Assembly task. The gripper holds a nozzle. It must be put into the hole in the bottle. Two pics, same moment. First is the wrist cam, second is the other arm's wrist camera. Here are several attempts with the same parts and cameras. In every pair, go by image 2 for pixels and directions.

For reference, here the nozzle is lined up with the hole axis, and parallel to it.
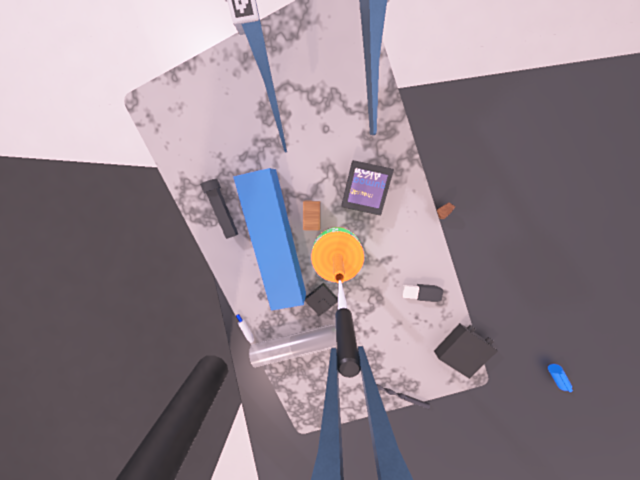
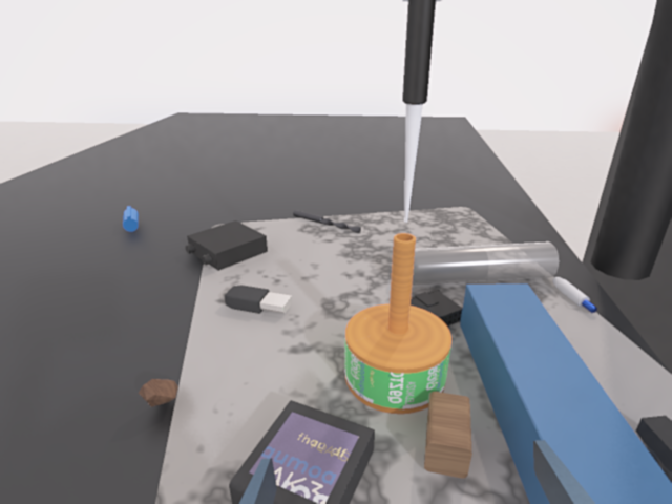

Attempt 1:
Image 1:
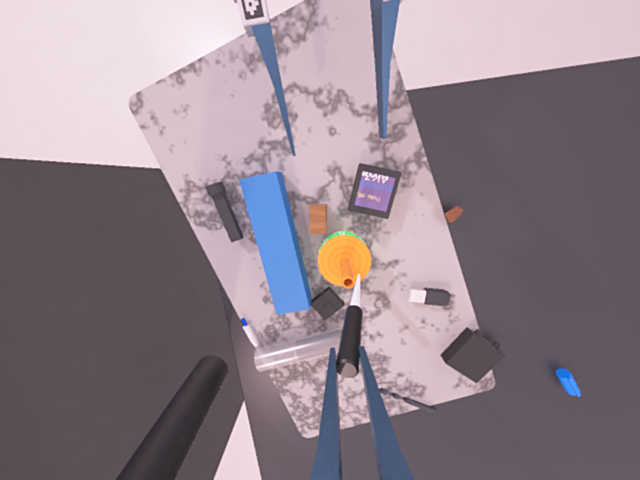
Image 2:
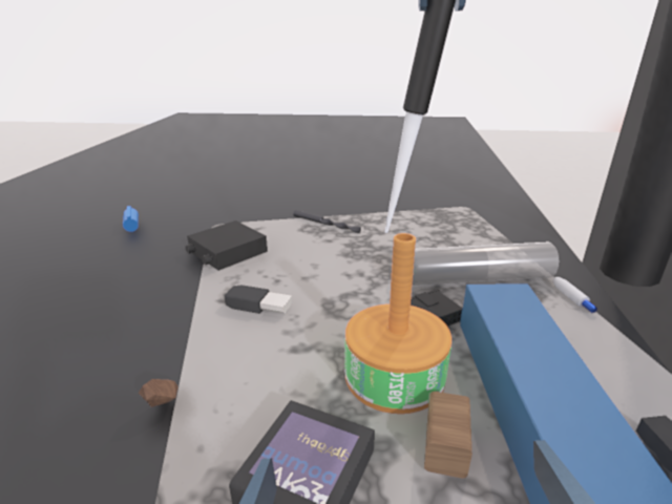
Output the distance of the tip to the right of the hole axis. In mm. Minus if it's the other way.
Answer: -9.0

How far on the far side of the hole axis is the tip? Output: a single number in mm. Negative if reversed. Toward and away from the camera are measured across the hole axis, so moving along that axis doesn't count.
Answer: -9.3

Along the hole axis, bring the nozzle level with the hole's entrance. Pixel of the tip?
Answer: (385, 244)

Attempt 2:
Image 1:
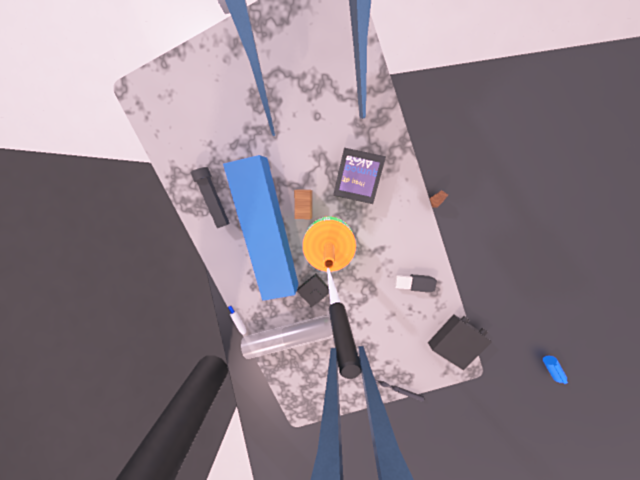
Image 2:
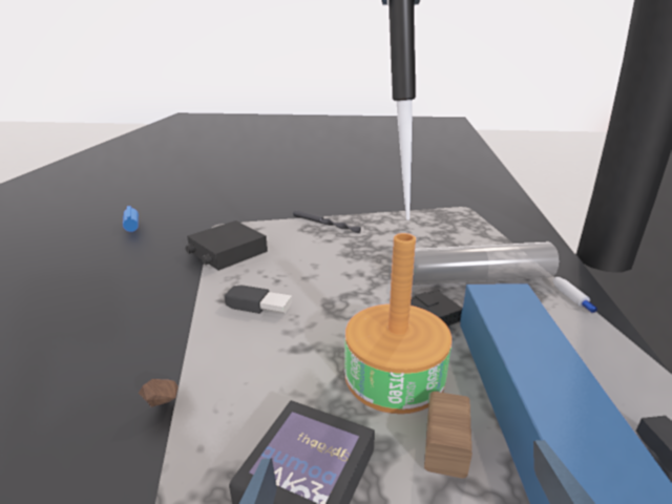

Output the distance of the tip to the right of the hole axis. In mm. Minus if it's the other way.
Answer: 0.8

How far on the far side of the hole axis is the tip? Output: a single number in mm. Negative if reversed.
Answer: 1.4

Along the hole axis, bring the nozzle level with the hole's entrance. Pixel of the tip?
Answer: (406, 236)
